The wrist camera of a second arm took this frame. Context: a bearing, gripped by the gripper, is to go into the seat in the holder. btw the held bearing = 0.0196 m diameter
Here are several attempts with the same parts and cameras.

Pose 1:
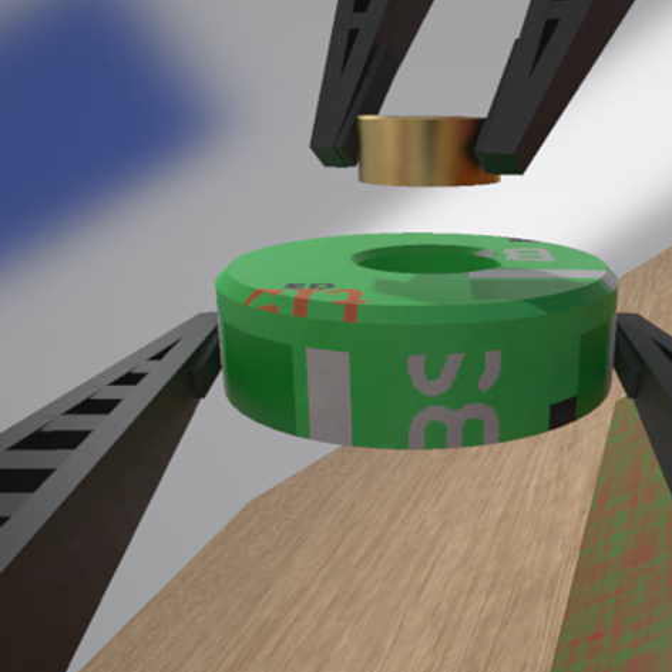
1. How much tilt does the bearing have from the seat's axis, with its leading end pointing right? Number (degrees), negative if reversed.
0
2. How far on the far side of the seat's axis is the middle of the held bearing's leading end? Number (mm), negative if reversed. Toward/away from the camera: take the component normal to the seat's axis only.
0.0
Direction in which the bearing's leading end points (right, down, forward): [-0.01, 0.96, 0.28]

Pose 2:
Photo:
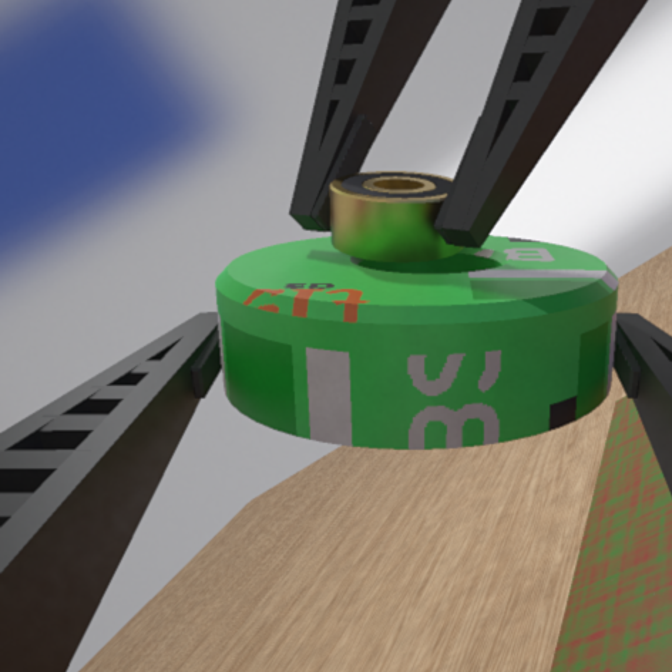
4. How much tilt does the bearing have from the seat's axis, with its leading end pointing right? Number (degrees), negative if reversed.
-2
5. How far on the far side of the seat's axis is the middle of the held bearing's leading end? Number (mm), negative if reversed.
5.4
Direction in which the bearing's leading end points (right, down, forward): [-0.04, 0.92, 0.40]

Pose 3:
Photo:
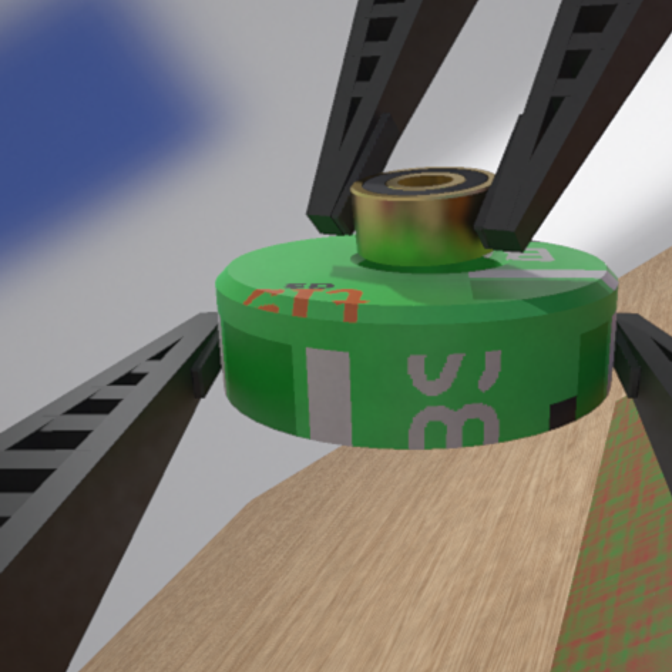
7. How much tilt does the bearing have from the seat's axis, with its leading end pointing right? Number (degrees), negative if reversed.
4
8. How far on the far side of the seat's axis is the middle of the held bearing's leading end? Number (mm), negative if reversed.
-4.5
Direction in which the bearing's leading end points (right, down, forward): [0.05, 0.92, 0.39]

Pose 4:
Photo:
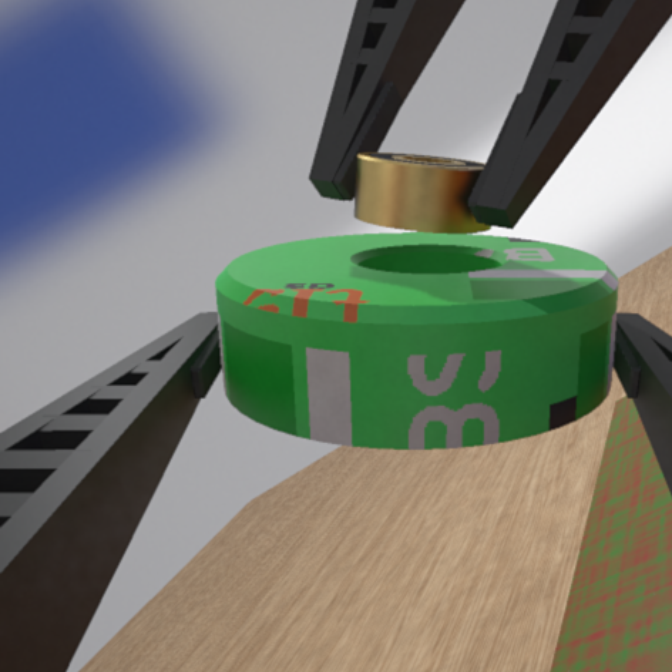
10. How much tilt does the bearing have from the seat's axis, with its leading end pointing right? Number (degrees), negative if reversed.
-5
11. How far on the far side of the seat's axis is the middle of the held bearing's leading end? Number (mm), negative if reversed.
1.6
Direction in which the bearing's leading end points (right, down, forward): [-0.09, 0.95, 0.29]

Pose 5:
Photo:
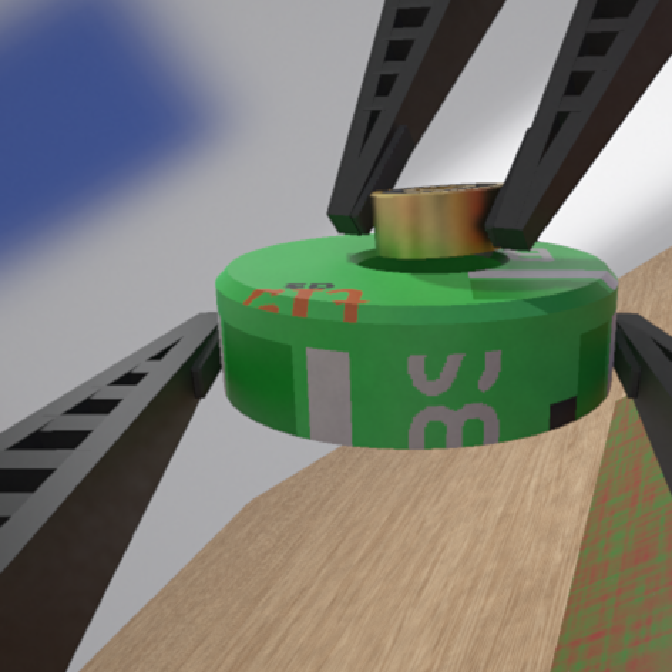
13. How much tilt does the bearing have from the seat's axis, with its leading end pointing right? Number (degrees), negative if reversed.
5
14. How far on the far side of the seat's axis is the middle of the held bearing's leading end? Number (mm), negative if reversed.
2.6
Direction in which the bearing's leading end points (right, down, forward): [0.07, 0.97, 0.24]

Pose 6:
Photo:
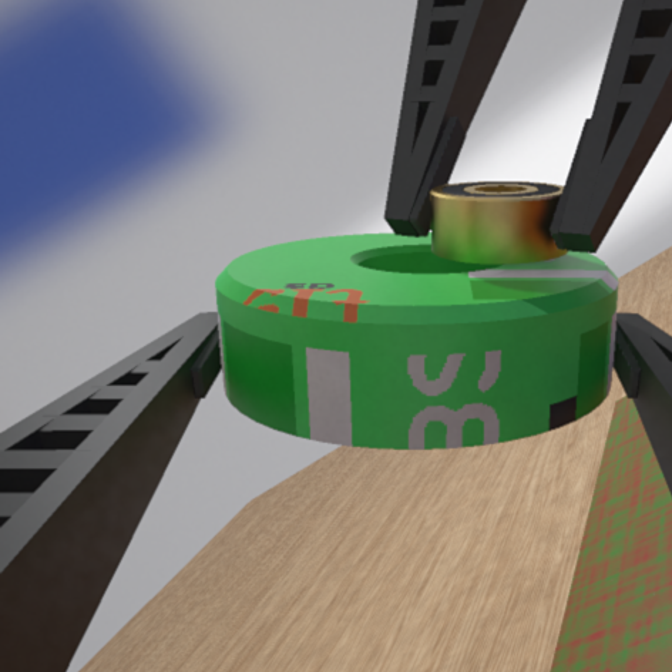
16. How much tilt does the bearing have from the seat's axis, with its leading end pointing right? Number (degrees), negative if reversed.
1
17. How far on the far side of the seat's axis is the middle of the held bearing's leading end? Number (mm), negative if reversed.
1.5
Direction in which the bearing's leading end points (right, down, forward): [0.01, 0.95, 0.31]

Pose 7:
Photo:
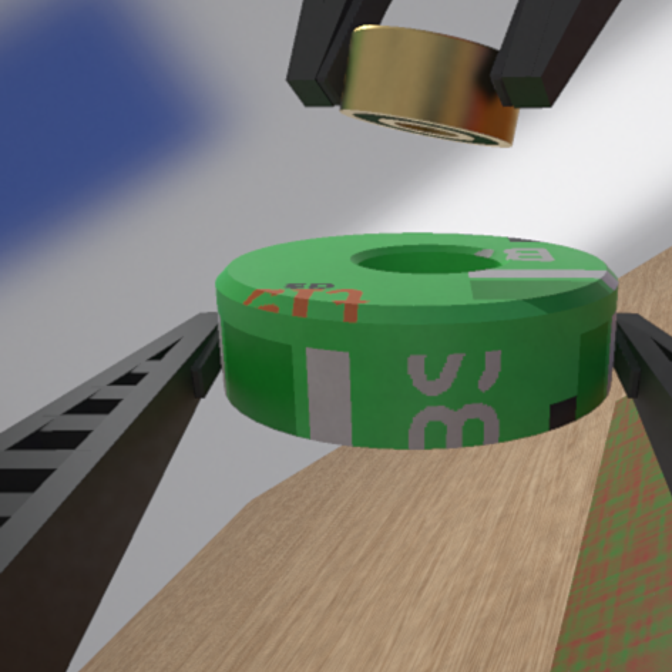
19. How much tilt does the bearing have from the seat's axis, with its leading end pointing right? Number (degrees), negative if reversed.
-11
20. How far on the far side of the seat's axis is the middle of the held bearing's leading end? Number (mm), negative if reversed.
-18.4
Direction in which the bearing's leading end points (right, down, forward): [-0.19, 0.97, 0.17]

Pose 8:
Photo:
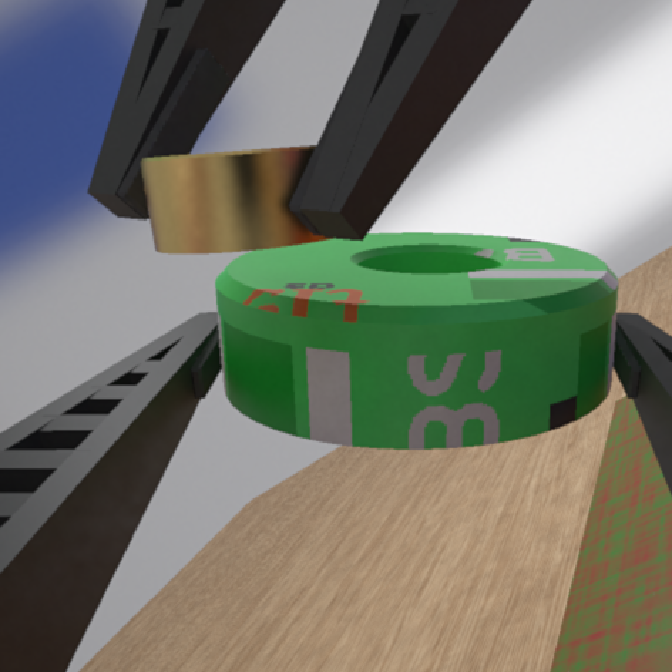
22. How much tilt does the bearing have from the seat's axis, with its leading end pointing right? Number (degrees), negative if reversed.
4
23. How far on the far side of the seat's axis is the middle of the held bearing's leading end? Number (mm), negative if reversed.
-28.8
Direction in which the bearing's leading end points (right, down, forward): [0.08, 0.97, 0.25]
